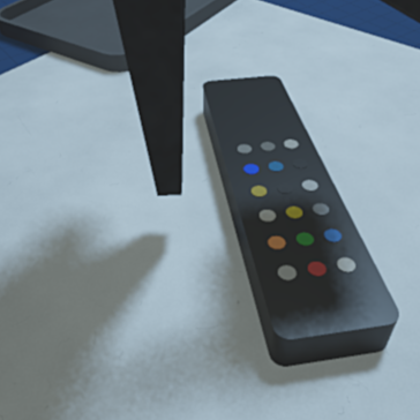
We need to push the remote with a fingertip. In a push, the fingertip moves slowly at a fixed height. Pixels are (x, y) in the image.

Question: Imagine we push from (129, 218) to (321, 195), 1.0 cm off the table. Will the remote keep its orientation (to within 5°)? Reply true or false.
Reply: false
